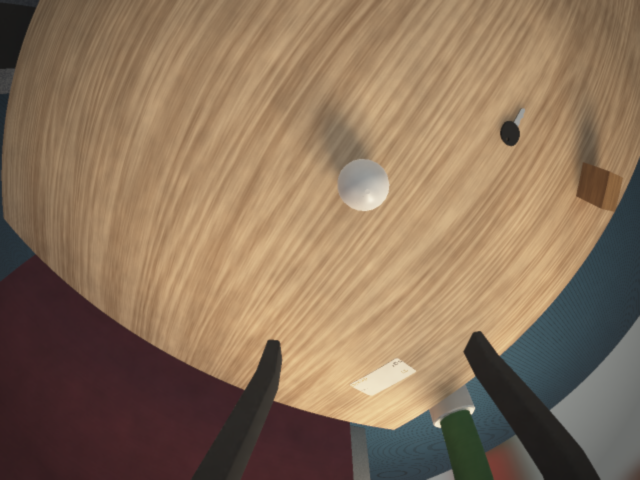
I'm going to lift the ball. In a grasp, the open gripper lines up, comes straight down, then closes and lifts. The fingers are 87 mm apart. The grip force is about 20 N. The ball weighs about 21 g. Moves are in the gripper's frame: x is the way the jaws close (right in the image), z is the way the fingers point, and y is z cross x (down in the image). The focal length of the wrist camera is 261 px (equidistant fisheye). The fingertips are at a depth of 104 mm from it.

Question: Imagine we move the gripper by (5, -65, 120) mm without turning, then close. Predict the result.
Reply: A finger catches its edge, and pushes it aside.

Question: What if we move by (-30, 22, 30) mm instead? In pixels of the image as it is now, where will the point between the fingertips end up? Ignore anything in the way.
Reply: (313, 336)

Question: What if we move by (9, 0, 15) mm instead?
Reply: (394, 327)
